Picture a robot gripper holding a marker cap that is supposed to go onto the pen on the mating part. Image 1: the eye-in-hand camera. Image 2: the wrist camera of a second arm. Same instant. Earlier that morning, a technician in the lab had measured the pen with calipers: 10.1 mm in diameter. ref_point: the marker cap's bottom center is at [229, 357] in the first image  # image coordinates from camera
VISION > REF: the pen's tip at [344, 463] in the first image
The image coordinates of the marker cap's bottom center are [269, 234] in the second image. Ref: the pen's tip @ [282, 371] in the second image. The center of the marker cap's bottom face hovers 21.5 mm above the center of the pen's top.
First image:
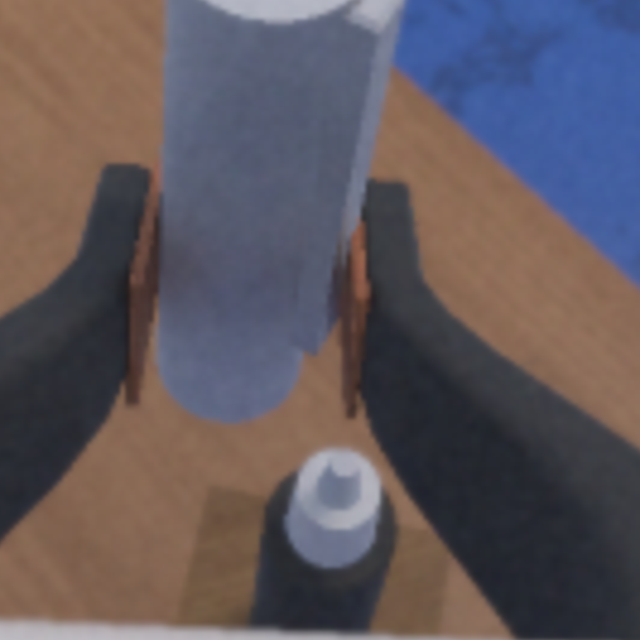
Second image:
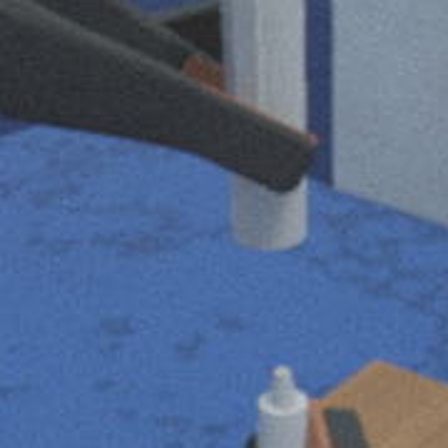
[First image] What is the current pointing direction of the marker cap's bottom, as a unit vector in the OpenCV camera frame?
[-0.12, 0.63, 0.77]
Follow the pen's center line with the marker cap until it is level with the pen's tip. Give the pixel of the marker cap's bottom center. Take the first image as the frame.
[222, 455]
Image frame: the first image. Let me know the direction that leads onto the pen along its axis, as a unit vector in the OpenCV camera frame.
[-0.10, 0.63, 0.77]
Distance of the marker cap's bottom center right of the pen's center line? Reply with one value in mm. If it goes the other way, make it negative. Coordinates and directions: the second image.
-1
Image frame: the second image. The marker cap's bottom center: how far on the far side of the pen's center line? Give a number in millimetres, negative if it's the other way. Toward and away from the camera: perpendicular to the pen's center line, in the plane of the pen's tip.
13
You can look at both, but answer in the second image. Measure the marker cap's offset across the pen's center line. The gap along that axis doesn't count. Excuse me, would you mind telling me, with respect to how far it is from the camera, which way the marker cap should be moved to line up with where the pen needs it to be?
Nearer the camera
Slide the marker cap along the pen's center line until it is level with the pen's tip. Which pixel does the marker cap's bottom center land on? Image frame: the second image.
[273, 337]
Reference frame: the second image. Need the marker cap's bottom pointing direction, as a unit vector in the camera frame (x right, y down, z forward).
[0.05, 0.87, 0.48]
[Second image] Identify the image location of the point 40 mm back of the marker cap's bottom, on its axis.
[262, 17]
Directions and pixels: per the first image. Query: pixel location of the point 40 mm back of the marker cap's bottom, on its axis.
[256, 98]
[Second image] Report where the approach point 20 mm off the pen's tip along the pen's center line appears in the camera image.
[279, 273]
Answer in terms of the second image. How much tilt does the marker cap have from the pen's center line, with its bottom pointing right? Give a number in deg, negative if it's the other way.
0
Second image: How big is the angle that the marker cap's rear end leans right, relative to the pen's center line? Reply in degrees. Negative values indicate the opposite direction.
0
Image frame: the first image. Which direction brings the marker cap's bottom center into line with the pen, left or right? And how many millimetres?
Right, 13 mm
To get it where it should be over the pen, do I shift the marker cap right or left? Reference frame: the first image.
right
